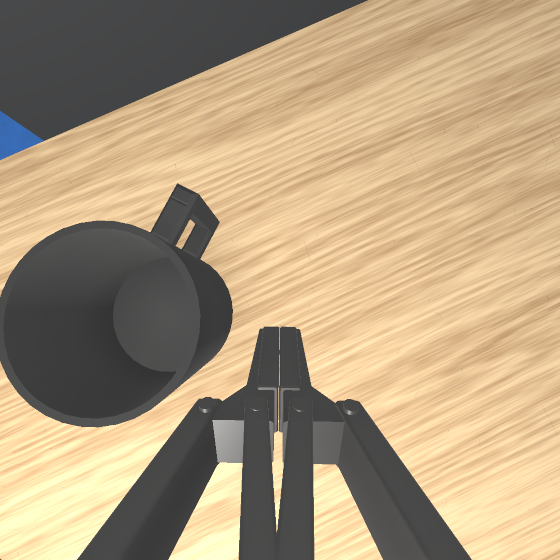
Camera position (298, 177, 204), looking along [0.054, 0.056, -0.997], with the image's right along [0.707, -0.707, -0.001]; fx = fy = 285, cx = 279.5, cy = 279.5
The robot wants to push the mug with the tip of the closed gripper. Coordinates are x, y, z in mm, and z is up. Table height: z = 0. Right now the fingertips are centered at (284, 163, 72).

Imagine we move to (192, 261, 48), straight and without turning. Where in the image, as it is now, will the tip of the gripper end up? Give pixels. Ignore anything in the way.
(33, 331)

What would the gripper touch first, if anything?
The mug

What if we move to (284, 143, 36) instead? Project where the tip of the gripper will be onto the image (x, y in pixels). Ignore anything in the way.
(304, 362)

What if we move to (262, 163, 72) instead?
(245, 381)

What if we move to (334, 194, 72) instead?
(308, 223)

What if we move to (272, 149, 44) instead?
(283, 373)
